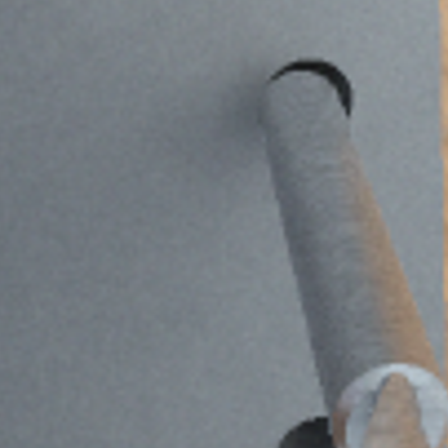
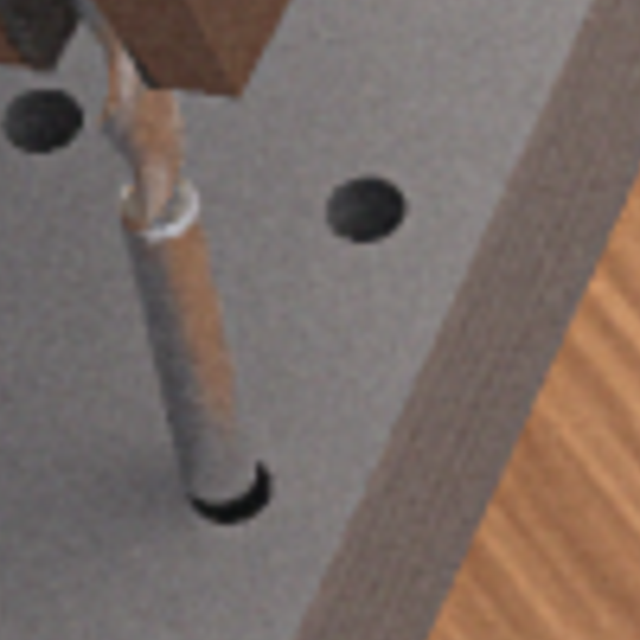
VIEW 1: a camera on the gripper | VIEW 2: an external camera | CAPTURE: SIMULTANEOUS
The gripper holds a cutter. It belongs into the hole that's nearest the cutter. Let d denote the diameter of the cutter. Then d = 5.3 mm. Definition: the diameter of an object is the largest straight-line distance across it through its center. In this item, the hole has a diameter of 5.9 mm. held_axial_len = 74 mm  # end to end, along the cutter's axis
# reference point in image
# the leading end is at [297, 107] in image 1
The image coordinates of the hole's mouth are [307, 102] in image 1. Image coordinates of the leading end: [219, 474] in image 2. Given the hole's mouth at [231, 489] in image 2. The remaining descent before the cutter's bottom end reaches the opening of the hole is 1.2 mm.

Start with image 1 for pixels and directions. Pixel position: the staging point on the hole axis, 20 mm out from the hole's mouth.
[357, 259]

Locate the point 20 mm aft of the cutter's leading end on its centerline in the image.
[346, 268]

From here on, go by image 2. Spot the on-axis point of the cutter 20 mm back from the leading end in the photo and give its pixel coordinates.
[183, 314]

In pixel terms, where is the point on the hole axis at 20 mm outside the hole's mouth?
[195, 330]

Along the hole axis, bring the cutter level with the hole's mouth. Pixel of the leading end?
[222, 483]

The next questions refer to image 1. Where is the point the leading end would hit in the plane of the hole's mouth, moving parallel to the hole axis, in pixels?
[295, 99]

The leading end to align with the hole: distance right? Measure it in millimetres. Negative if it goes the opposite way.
+0.7

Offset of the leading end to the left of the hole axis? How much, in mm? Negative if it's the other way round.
+0.7

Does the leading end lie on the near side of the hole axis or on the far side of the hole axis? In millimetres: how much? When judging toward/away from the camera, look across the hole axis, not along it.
0.4 mm to the near side

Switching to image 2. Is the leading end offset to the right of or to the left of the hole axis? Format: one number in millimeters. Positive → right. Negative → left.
-0.5
